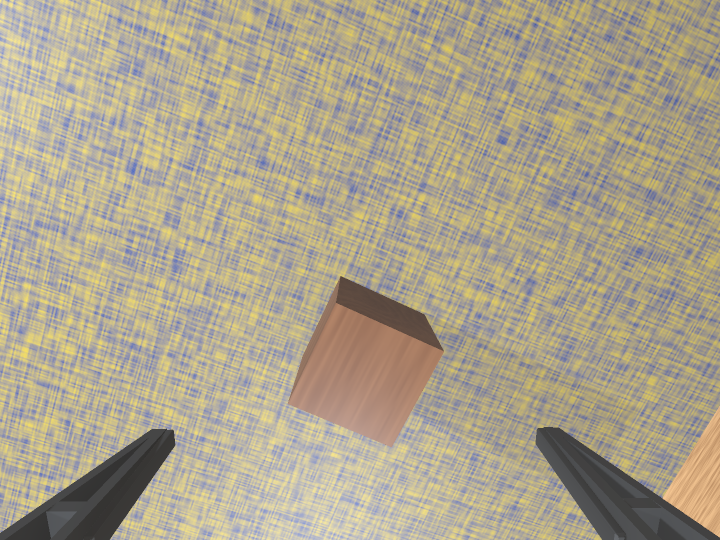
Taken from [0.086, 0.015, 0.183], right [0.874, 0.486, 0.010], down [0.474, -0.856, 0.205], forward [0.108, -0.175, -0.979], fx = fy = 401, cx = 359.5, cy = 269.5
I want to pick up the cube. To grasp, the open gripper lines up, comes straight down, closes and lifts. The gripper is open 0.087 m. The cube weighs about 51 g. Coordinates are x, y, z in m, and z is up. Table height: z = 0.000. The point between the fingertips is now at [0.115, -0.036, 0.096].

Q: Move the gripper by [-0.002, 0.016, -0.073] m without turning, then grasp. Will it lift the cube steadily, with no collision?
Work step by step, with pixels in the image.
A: Open fingertips: [264, 296] and [474, 295]
Their height above the table: 0.023 m
Way in: clear.
The fingers overlap it by 0.021 m from their tips.
They meet a corner or a slope.
That's too steep for friction to hold.
Answer: No
